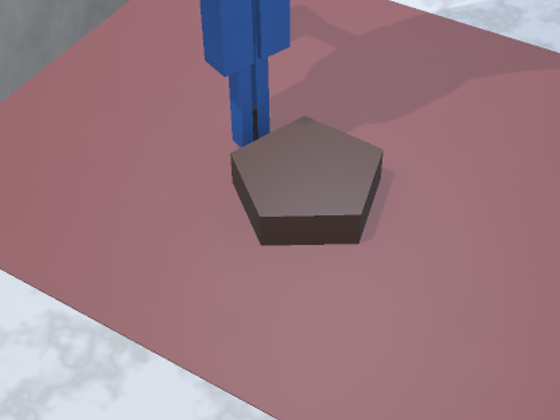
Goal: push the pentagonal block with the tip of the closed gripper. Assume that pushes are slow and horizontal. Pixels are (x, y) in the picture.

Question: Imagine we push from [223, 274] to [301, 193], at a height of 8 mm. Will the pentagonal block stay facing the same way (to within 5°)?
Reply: Yes
